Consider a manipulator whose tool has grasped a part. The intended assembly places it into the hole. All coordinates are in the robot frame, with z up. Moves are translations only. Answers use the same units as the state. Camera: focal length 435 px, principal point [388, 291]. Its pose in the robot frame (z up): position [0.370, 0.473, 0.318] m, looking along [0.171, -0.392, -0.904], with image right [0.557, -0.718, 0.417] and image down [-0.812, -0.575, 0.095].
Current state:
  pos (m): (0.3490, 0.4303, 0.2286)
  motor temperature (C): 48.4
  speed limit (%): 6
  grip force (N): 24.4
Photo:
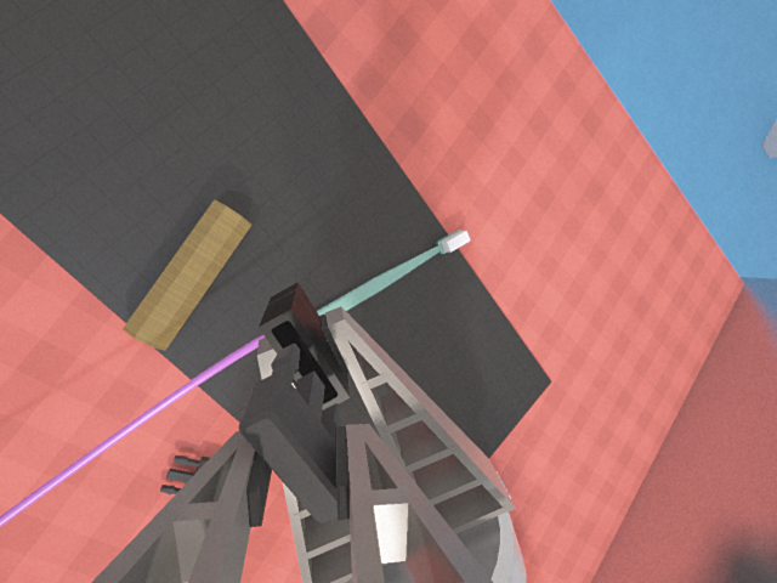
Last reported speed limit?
6%
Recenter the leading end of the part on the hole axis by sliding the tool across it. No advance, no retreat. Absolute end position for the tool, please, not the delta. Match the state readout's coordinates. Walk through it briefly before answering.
Now at (0.3490, 0.4303, 0.2286)
Move by (-0.0003, 0.0019, -0.0003)
x: 0.3490 - 0.0003 = 0.3487
y: 0.4303 + 0.0019 = 0.4322
z: 0.2286 - 0.0003 = 0.2283
So: (0.3487, 0.4322, 0.2283)
